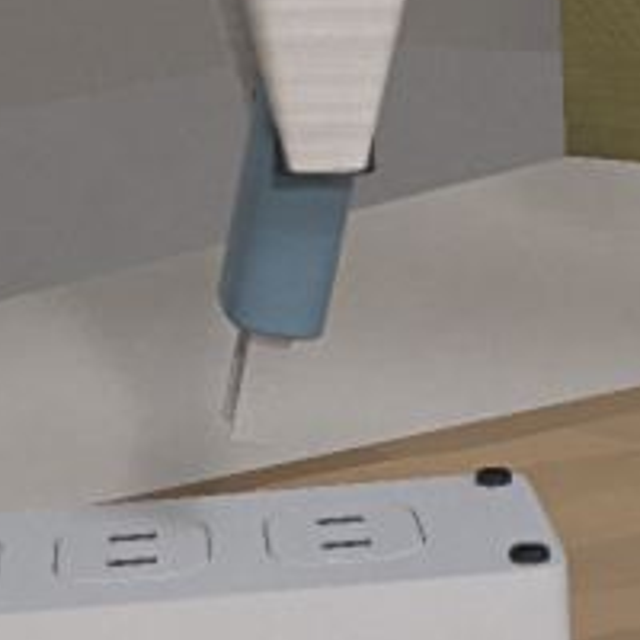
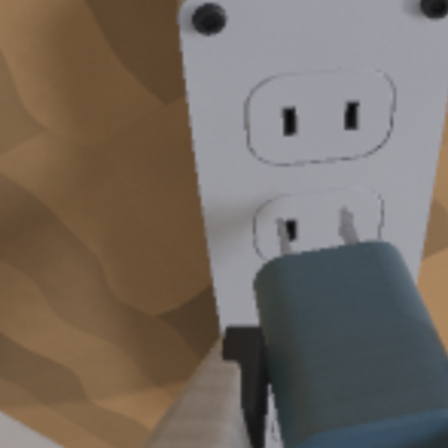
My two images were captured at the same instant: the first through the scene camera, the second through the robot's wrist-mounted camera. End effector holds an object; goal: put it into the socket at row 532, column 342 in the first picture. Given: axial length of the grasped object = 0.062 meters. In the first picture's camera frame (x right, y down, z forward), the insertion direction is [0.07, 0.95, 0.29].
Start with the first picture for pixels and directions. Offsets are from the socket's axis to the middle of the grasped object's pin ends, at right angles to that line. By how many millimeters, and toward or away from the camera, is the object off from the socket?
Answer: 4 mm away from the camera.
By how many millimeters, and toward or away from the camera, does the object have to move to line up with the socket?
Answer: 4 mm toward the camera.
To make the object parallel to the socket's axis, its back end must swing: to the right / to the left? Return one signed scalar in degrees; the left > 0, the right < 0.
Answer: 15
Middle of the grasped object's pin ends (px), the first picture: (245, 433)
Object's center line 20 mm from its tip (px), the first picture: (269, 309)
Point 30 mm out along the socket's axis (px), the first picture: (330, 345)
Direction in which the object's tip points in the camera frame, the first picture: [-0.19, 0.94, 0.28]
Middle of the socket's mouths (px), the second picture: (320, 118)
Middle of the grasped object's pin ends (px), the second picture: (312, 225)
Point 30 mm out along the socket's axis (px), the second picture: (347, 226)
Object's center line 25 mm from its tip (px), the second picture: (335, 300)
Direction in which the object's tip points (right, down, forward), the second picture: [-0.22, -0.54, 0.82]
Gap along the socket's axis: 16 mm
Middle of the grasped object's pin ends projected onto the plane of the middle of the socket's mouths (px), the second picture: (300, 170)
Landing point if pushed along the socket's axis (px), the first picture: (252, 531)
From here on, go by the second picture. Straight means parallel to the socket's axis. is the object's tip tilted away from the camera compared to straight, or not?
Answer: yes
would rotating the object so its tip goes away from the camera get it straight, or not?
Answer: no
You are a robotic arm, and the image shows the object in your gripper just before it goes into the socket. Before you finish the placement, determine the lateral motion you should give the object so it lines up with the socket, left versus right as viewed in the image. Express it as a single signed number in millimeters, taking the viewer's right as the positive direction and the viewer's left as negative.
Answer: +6 mm
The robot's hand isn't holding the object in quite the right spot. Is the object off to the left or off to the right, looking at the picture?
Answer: It's off to the left.
